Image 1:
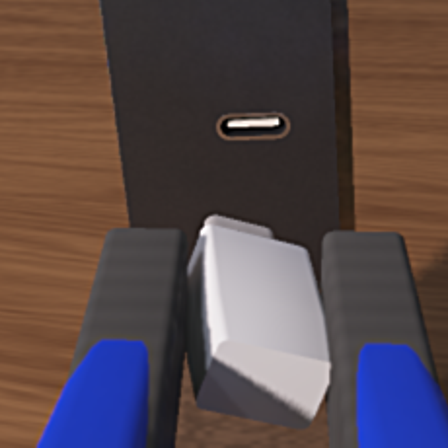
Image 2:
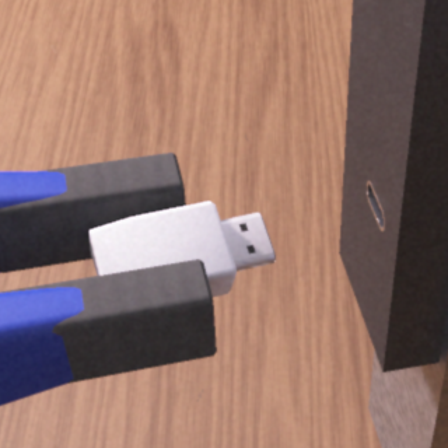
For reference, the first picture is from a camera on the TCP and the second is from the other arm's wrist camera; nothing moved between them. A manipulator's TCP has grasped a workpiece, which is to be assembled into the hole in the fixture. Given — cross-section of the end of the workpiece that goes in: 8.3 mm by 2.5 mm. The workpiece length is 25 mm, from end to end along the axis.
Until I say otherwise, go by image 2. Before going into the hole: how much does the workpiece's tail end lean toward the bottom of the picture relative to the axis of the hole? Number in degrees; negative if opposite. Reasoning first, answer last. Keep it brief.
Tip at [267, 237]
20 mm back along its center line: [135, 266]
If it were straight, that would be at [131, 256]
The difference has a component of 10.6 px toward the bottom of the picture
At about 6.98 px/mm, that's 10.6 / 6.98 = 1.5 mm
Its tail end leans asin(1.5 / 20) = 4° that way, so its tip points toward the top of the picture
Answer: 4

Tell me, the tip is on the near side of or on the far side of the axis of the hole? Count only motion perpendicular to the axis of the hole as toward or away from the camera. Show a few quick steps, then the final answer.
Image 2: tip at [267, 237], hole at [375, 205]
Image 1: tip at [238, 229], hole at [253, 126]
Let g be the gap along the axis, d the offset away from image 2's camera, and s the offset downward in image 2
s ≈ 2.4 mm
In image 2 it looks 16.6 mm out along the axis: 0.97 g + 0.25 d = 16.6
In image 1 it looks -0.6 mm across the axis (right is positive): -0.64 d + 0.77 s = -0.6
Solving: g = 16.1 mm, d = 3.8 mm
Answer: far side

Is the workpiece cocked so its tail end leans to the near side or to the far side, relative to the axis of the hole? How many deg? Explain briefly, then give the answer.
If it were straight, the workpiece would be seen about 82° from end-on
It's seen about 74° from end-on
Its tail end leans 82 - 74 = 8° to the near side, so its tip points to the far side
Answer: near side, 8°

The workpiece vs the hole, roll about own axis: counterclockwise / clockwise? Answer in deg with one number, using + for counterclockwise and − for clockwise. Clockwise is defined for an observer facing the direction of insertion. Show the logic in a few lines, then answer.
Across its tip, its midline runs from [259, 213] to [275, 261]
Matched to the hole, that would run from [258, 220] to [277, 255]
So it's rolled about 23° clockwise
Answer: -23

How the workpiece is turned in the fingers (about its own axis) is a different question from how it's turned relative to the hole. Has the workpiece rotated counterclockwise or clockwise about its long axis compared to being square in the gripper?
clockwise
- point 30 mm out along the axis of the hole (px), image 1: [240, 275]
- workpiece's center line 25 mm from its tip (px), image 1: [265, 385]
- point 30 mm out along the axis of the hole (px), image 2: [172, 233]
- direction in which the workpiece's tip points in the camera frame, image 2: [0.92, -0.23, 0.32]
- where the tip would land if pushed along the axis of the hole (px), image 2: [371, 222]
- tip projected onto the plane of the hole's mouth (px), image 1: [245, 156]
